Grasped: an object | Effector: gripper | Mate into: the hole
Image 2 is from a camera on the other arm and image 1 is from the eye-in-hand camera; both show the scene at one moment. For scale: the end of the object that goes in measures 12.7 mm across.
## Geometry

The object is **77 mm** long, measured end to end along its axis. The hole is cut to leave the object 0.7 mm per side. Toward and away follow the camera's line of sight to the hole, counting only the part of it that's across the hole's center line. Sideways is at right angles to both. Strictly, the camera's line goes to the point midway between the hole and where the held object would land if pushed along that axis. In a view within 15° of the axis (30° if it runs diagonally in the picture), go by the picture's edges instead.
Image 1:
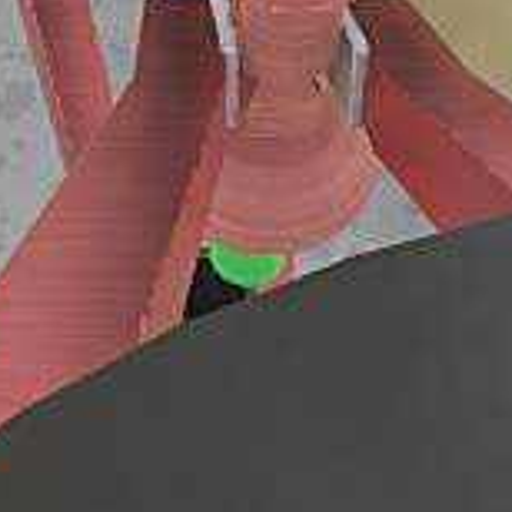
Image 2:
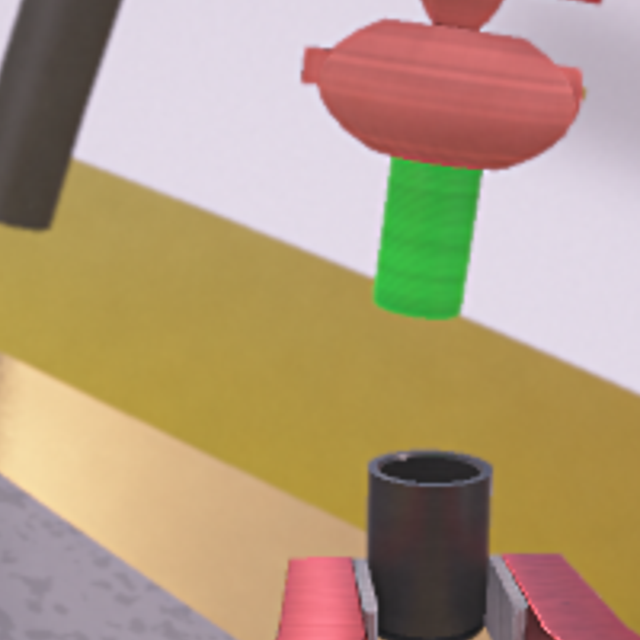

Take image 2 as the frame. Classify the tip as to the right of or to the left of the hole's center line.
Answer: left

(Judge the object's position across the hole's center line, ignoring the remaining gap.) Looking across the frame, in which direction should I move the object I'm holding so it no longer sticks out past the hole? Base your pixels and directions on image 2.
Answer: To the right.

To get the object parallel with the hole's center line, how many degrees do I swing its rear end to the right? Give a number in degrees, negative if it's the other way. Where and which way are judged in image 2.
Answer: -7

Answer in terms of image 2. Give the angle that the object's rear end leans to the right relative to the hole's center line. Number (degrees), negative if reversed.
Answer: 7

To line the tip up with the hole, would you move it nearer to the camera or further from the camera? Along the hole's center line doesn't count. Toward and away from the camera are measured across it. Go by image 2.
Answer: nearer

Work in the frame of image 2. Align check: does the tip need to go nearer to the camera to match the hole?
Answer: yes

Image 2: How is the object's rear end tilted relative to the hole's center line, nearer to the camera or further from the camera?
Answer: nearer

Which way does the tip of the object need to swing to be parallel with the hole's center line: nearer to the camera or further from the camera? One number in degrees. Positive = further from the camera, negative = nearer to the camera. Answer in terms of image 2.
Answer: -5
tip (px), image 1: (246, 255)
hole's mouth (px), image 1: (209, 290)
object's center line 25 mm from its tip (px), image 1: (261, 170)
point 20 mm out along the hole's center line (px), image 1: (231, 242)
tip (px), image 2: (416, 307)
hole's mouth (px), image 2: (430, 467)
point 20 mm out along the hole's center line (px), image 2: (433, 326)
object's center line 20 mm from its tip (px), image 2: (436, 166)
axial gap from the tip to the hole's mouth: 22.1 mm
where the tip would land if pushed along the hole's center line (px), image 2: (413, 460)
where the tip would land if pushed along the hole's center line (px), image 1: (220, 307)
